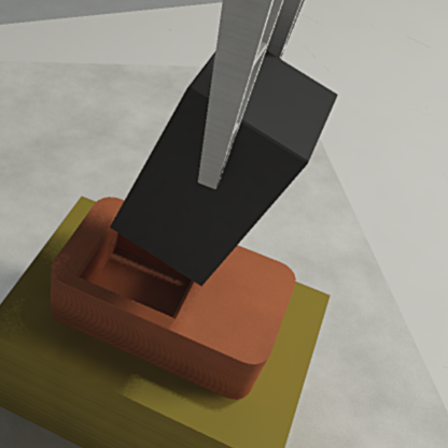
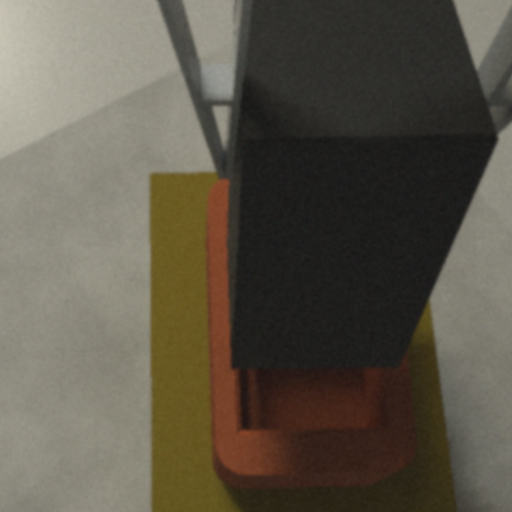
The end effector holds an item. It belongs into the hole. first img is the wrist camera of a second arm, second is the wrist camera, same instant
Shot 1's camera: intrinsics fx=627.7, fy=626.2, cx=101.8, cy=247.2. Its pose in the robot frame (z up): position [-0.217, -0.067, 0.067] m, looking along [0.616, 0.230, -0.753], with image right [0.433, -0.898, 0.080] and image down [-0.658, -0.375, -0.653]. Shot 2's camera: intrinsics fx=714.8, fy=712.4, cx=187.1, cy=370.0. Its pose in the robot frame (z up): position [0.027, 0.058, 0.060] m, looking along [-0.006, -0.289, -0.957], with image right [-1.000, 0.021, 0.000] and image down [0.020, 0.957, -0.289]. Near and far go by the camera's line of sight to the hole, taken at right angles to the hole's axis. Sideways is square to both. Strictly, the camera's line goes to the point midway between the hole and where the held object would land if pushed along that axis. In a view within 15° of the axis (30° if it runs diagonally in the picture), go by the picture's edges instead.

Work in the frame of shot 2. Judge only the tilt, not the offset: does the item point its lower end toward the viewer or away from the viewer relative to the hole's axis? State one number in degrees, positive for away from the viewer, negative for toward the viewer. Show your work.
If it were straight, the item would be seen about 24° from end-on
It's seen about 37° from end-on
Its rear end leans 37 - 24 = 13° away from the viewer, so its lower end points toward the viewer
Answer: -13
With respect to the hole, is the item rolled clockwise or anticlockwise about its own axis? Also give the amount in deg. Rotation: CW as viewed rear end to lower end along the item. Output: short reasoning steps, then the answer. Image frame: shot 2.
Across its lower end, its midline runs from (230, 303) to (384, 301)
Matched to the hole, that would run from (231, 304) to (384, 300)
So it's rolled about 1° clockwise
Answer: 1 degree clockwise
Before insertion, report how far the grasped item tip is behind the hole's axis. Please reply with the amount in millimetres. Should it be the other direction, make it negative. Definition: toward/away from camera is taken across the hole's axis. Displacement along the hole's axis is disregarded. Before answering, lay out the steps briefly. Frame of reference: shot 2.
Shot 2: lower end at (307, 302), hole at (311, 357)
Shot 1: lower end at (175, 224), hole at (145, 260)
Let g be the gap along the axis, d the offset away from shot 2's camera, and s the offset to the right in shot 2
s ≈ -8.7 mm
In shot 2 it looks 14.6 mm out along the axis: 0.35 g + 0.94 d + 0.05 s = 14.6
In shot 1 it looks 19.5 mm out along the axis: 0.65 g - 0.51 d - 0.56 s = 19.5
Solving: g = 27.1 mm, d = 5.9 mm
Answer: 5.9
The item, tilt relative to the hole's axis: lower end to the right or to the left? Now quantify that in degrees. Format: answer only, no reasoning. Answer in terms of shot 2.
8 degrees right
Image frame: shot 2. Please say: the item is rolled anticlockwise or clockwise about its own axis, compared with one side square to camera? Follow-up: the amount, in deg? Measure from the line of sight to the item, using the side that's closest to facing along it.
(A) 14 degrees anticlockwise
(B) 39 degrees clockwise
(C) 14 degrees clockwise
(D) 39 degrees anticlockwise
A
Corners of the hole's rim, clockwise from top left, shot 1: (121, 211), (208, 246), (173, 315), (79, 275)
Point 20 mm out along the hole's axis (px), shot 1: (151, 233)
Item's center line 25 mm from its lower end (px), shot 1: (197, 191)
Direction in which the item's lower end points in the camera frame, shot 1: [-0.31, 0.55, 0.77]
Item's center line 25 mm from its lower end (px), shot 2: (318, 249)
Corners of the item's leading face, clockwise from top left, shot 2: (228, 245), (374, 243), (395, 366), (233, 368)
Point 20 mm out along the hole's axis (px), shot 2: (321, 338)
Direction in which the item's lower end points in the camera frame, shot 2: [0.02, 0.52, 0.85]
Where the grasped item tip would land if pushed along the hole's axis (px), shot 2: (294, 332)
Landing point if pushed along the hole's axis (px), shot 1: (166, 260)
